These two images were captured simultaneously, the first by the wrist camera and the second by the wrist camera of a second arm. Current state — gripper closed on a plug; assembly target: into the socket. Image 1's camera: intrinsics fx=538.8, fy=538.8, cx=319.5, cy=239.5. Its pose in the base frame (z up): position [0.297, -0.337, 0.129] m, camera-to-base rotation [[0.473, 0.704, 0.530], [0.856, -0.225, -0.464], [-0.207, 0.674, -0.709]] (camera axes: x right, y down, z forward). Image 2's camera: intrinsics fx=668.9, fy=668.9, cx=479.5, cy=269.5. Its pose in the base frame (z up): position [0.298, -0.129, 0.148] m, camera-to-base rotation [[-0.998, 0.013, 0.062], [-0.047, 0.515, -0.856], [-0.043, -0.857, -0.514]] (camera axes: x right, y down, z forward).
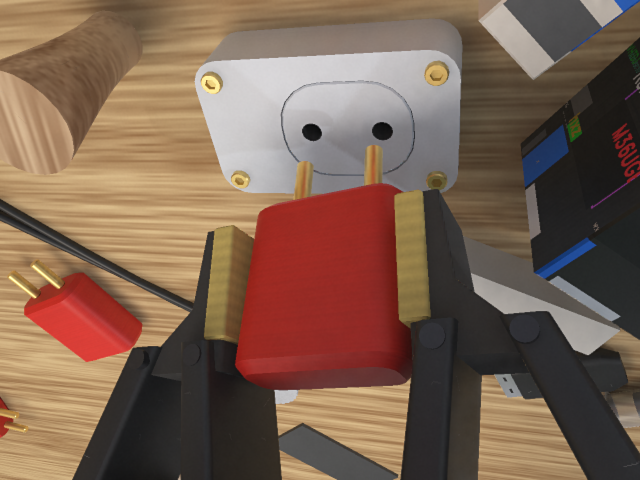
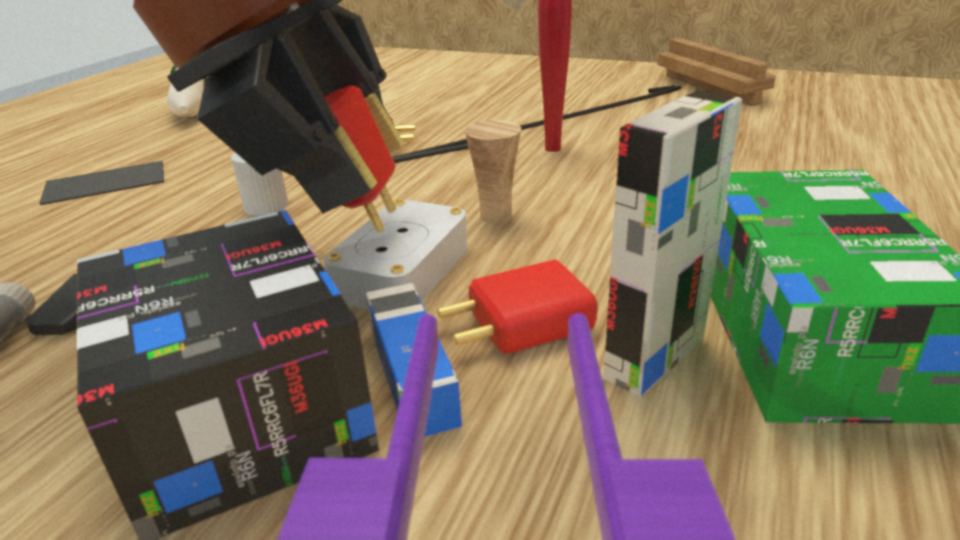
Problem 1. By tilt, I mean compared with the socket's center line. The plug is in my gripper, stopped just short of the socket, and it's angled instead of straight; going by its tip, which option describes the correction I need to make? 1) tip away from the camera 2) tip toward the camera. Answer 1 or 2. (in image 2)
1

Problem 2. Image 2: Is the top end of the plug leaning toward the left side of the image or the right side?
Left side

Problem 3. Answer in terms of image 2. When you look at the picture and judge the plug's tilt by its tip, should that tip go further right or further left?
The tip should go further left.

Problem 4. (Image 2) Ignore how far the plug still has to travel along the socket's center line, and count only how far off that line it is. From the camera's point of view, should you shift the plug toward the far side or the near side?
The near side

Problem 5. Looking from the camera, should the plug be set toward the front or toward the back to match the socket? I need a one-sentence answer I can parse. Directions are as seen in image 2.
It should be set toward the front.

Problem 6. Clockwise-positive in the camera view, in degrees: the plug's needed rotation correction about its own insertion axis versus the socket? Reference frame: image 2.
14°

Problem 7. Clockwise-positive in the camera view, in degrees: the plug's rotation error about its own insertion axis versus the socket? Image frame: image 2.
-14°

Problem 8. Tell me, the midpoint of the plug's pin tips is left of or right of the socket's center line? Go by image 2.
Left

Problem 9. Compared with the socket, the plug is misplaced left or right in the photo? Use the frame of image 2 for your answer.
Left
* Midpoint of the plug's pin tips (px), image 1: [338, 157]
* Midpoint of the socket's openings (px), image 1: [346, 131]
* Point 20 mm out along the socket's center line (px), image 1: [332, 176]
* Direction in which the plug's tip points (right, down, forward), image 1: [0.07, -0.87, 0.49]
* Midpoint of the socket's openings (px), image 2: [392, 239]
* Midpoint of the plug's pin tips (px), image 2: [387, 220]
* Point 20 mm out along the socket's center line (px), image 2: [387, 199]
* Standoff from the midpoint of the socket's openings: 9 mm
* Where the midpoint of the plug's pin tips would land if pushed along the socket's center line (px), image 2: [389, 238]
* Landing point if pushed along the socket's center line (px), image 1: [344, 138]

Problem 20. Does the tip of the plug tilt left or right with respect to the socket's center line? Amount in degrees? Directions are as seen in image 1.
11° left

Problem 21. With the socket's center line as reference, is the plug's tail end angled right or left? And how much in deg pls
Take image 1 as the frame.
11° right

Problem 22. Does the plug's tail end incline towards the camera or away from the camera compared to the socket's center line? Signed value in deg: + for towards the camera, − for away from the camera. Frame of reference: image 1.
-15
